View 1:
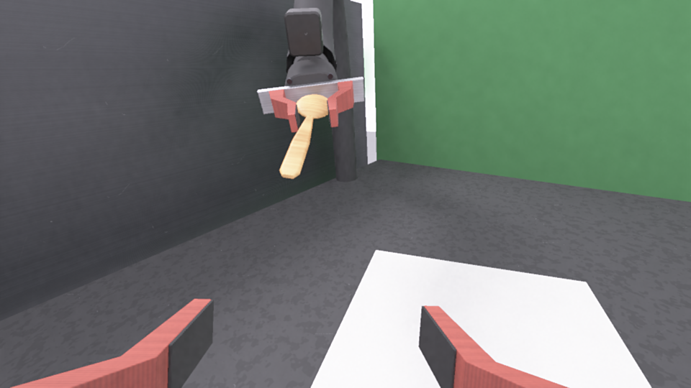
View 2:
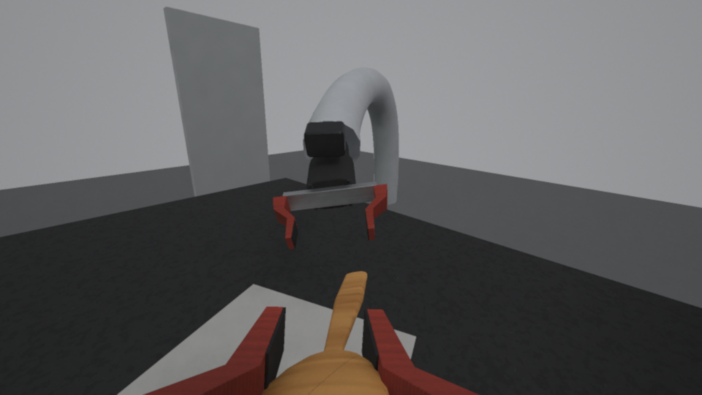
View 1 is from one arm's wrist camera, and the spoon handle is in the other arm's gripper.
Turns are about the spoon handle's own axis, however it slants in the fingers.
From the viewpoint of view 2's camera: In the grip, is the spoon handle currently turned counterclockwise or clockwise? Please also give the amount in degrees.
counterclockwise, 12 degrees
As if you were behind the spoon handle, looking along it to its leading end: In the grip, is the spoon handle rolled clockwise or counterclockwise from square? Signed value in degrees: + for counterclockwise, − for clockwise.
+12
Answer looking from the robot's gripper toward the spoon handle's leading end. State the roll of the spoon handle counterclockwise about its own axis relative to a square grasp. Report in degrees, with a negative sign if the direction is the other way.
+12
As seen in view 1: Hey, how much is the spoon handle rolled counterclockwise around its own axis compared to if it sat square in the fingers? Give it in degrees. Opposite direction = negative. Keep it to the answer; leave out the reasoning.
-12
